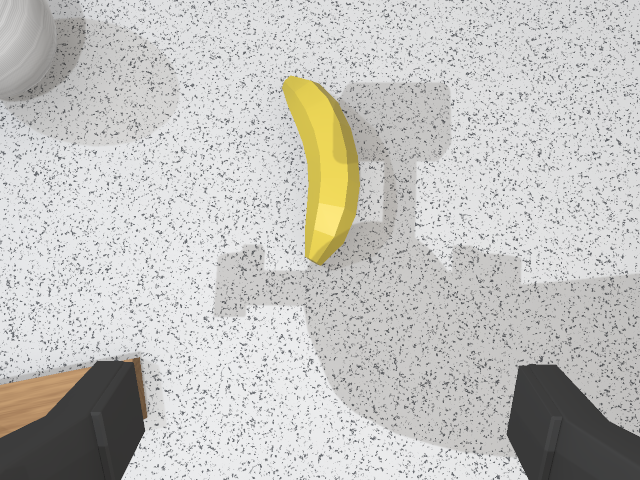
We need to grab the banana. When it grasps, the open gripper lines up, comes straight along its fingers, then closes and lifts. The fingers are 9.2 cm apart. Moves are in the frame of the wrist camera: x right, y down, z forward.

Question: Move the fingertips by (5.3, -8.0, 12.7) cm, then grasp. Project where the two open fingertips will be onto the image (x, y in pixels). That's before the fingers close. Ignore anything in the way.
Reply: (336, 162) and (513, 162)

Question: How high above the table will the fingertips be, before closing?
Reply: 1.6 cm

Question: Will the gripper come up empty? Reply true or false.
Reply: true
